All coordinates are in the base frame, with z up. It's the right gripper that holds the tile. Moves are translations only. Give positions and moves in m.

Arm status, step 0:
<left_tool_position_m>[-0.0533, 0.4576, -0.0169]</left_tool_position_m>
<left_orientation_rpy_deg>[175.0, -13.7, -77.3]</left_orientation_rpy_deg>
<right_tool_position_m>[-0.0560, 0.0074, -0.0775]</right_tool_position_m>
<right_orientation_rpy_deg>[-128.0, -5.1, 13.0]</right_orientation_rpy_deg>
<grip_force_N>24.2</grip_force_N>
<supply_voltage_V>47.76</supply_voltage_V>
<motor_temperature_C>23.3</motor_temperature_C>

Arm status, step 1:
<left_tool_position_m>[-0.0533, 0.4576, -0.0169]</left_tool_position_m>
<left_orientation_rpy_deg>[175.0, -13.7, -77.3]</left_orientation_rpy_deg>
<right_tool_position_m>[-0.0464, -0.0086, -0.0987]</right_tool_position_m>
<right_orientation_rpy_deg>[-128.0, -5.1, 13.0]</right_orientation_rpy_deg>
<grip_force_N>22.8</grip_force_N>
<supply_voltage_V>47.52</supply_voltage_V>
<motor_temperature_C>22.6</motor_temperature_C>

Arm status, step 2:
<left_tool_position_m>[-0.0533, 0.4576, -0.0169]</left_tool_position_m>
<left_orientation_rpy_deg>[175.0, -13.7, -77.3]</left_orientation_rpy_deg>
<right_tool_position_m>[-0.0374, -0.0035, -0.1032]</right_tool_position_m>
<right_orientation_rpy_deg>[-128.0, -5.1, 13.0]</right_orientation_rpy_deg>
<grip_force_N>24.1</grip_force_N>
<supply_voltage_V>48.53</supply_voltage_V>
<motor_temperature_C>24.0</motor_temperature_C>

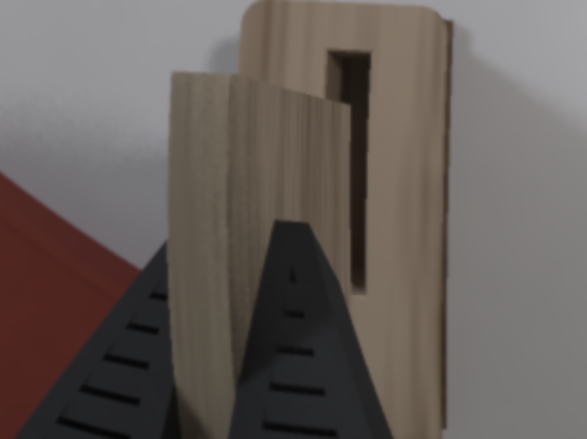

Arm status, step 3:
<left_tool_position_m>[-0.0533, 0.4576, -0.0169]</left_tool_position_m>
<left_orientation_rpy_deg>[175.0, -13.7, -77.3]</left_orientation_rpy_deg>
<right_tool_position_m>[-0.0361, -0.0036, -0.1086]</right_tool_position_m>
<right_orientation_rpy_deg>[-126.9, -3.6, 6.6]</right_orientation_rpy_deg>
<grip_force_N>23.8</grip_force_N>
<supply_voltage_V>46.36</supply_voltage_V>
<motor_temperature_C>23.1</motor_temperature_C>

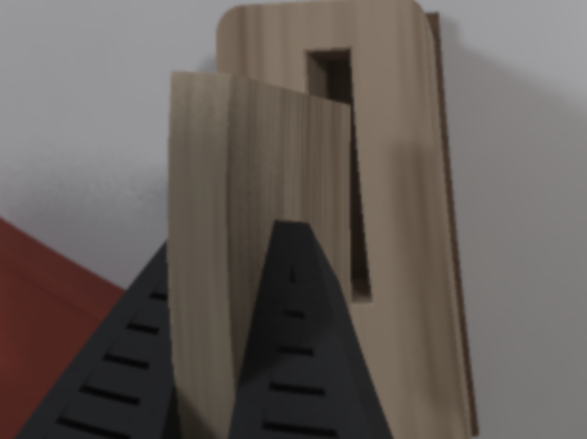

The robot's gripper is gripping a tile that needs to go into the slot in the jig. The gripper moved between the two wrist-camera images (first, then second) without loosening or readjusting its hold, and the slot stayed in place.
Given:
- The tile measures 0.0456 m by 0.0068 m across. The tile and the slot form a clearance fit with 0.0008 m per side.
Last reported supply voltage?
46.36 V
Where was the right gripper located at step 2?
[-0.0374, -0.0035, -0.1032]
